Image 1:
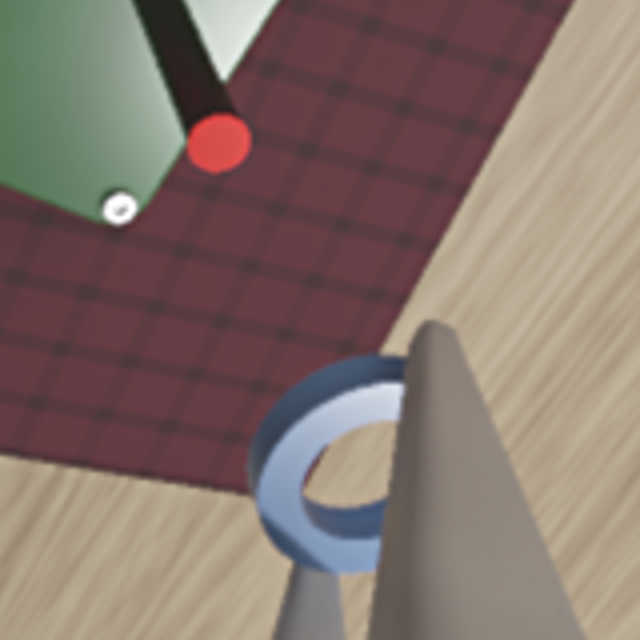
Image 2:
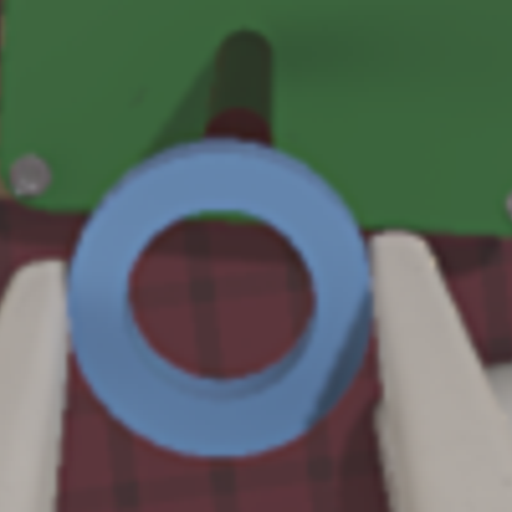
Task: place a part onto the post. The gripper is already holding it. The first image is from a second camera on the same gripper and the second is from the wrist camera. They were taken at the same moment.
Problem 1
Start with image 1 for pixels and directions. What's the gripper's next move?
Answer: It's lined up and straight, so slide it straight on.
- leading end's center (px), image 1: [360, 448]
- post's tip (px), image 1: [218, 143]
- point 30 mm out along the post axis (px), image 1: [266, 256]
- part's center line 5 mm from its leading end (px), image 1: [373, 479]
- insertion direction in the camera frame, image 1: [-0.30, -0.44, 0.85]
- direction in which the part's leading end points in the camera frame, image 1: [-0.29, -0.45, 0.85]
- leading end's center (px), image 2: [221, 287]
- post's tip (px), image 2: [238, 143]
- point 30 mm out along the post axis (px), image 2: [233, 202]
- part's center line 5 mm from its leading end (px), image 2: [220, 303]
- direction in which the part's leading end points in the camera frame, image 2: [0.01, -0.04, 1.00]
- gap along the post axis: 67.8 mm
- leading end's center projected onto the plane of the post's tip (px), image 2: [235, 129]
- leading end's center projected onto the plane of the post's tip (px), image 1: [229, 145]
